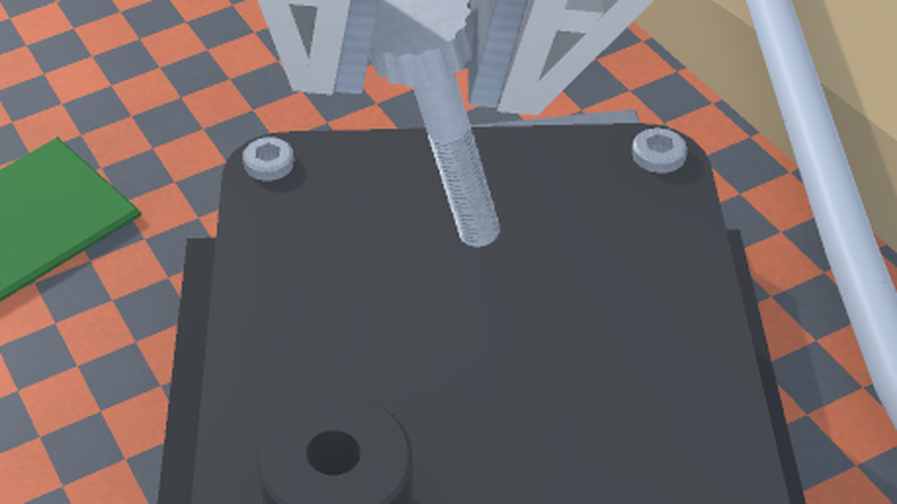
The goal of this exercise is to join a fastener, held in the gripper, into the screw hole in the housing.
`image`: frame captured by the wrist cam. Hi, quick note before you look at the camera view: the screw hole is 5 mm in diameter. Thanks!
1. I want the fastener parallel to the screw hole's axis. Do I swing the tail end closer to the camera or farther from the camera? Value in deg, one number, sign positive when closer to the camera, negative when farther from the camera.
-4

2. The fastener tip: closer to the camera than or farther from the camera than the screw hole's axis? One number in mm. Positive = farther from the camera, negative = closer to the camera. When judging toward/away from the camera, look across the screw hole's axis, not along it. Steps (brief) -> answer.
Tip at (479, 231), screw hole at (333, 452)
Gap along the axis ≈ 6.9 mm
Pushed straight in, it lands at (479, 279)
Its miss has a component of 171.1 px farther from the camera
Scale that way ≈ 8.25 px/mm
Offset = 171.1 / 8.25 = 20.7 mm
=> 20.7

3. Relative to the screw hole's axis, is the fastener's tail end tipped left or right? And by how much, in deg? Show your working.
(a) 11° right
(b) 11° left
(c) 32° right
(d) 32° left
Tip at (479, 231)
20 mm back along its center line: (437, 91)
If it were straight, that would be at (480, 75)
The difference has a component of 43.9 px left
At about 11.37 px/mm, that's 43.9 / 11.37 = 3.9 mm
Its tail end leans asin(3.9 / 20) = 11° that way, so its tip points right
=> b

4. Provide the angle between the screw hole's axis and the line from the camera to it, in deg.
37°

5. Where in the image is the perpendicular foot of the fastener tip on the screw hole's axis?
(329, 405)

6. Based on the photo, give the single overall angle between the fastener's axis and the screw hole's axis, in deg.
12°
